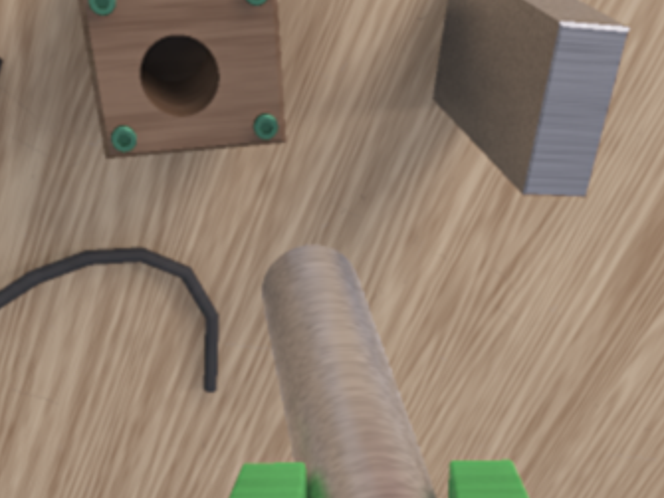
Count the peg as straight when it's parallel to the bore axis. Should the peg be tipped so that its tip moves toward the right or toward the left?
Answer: Its tip should move toward the left.

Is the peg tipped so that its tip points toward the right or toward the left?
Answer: Its tip points toward the right.

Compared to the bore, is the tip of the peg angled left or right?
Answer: Right.

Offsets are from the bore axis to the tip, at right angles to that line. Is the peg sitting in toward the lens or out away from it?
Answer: out

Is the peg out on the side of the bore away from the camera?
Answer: Yes

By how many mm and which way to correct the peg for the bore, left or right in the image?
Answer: 10.8 mm left

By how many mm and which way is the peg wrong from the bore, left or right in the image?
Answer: 10.8 mm right

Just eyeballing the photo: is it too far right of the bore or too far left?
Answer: It's too far right.
